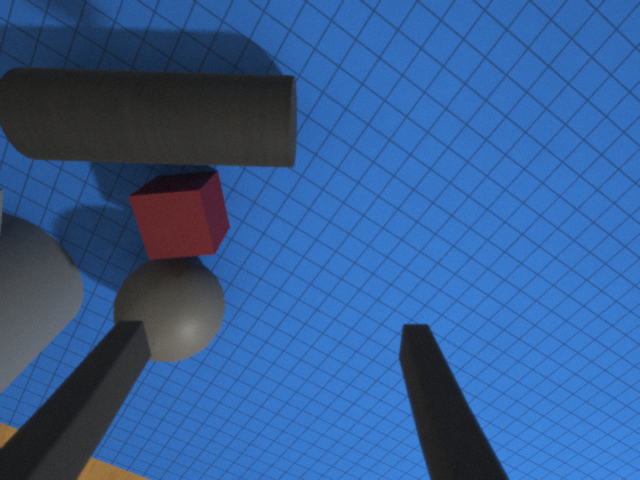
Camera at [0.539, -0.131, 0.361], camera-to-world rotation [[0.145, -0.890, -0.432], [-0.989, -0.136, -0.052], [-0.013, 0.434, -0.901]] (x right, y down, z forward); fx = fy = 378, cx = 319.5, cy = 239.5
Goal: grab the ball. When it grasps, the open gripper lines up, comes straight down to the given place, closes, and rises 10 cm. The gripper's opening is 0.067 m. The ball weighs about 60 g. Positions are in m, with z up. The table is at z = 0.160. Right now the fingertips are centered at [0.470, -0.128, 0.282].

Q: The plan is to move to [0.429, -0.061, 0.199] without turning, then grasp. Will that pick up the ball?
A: No.
